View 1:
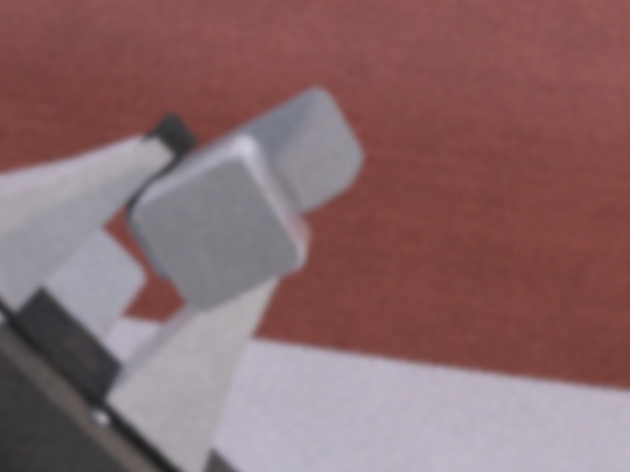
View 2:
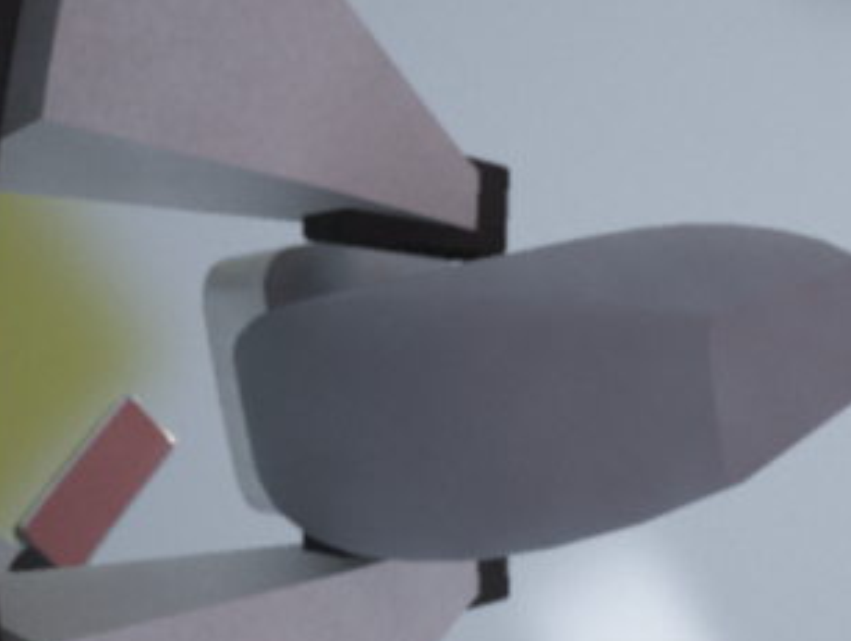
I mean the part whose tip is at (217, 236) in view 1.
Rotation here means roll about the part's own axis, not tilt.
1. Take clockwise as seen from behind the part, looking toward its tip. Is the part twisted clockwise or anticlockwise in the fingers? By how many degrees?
Anticlockwise, 14°

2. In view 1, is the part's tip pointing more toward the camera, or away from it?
Toward

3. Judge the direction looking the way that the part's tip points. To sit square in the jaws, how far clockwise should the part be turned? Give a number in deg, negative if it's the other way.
14

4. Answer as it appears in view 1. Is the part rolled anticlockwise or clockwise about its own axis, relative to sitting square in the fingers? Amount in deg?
Clockwise, 14°
